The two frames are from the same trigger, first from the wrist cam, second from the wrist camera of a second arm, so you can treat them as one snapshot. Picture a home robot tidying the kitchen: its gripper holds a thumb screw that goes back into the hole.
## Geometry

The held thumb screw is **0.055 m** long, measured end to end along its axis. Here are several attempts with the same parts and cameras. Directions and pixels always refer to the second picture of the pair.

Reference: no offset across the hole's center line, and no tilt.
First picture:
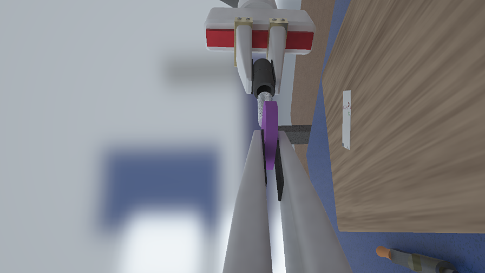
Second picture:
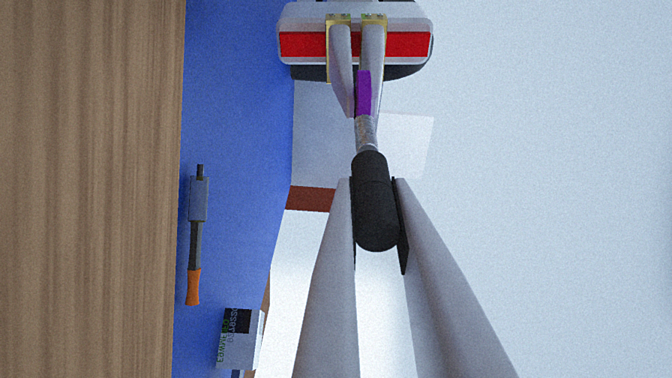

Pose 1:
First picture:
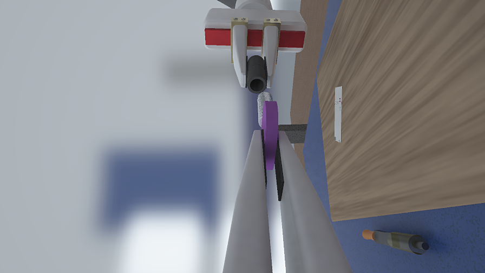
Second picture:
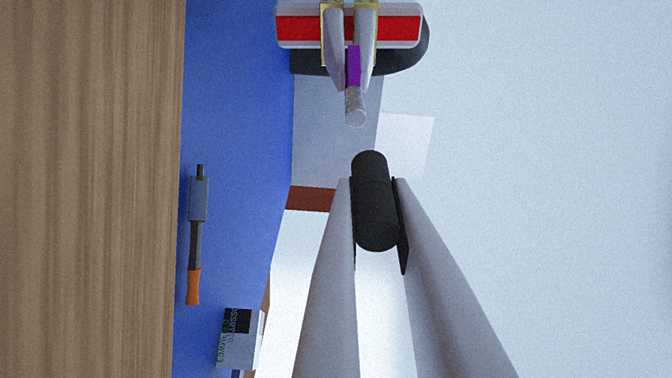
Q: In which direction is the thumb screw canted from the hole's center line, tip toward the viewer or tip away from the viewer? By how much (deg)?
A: 0 degrees
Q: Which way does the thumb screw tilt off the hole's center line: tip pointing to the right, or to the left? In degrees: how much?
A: 0 degrees
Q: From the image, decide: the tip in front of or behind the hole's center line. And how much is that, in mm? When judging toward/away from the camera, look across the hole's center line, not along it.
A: In front, 6.2 mm
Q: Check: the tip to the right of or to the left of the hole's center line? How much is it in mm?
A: Left, 3.5 mm
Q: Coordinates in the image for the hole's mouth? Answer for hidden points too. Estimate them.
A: (369, 164)
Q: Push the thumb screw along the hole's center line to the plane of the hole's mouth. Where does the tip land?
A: (359, 153)
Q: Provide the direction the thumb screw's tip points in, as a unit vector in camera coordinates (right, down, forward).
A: [0.00, 0.62, -0.79]
